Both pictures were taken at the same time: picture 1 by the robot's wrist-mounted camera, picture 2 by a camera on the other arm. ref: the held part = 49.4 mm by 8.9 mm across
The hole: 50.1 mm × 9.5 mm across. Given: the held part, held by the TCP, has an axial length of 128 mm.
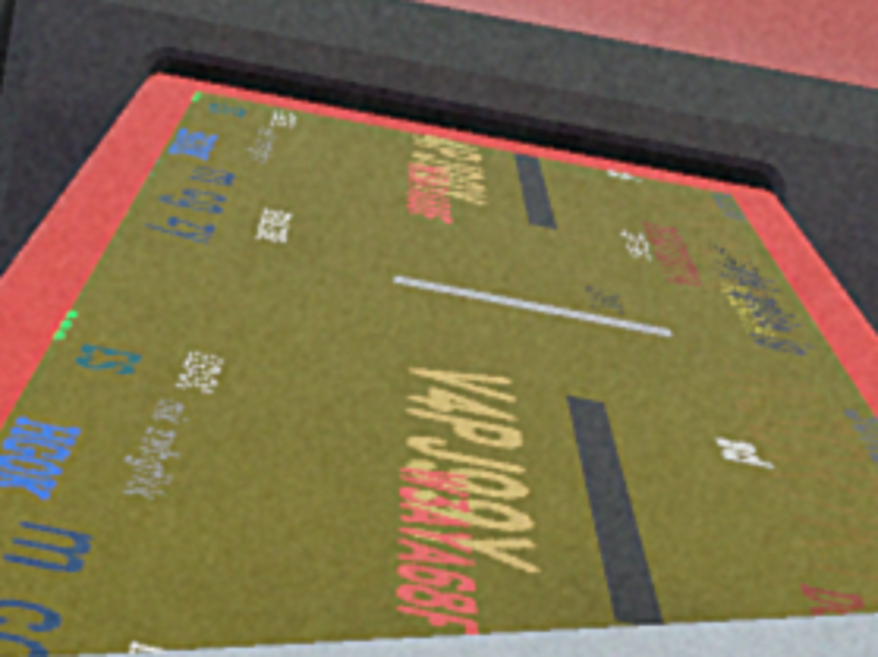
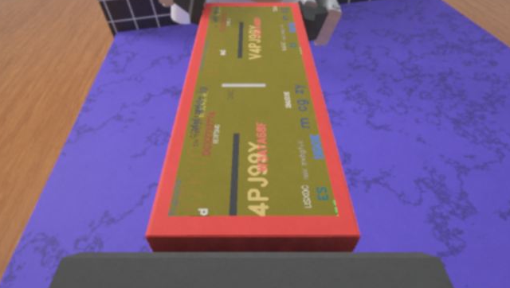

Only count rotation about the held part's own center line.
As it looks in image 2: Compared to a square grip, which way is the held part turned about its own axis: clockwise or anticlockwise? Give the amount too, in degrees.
anticlockwise, 16 degrees
